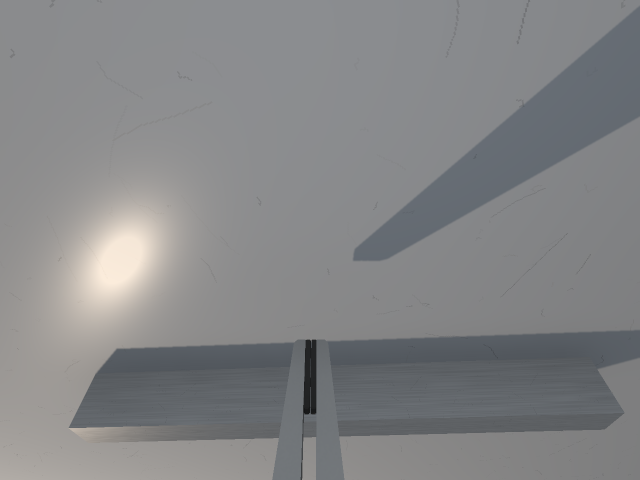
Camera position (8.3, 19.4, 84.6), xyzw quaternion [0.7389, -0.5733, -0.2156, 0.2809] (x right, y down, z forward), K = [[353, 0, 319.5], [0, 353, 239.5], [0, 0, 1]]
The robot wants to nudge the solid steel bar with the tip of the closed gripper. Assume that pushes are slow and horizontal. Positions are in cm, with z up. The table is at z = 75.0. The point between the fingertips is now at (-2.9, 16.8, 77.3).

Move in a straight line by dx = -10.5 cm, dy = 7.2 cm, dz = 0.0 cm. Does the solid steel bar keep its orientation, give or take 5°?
No

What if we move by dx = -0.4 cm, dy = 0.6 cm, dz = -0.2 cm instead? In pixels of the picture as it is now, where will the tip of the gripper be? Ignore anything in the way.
(294, 341)

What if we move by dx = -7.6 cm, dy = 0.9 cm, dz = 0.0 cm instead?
(258, 421)
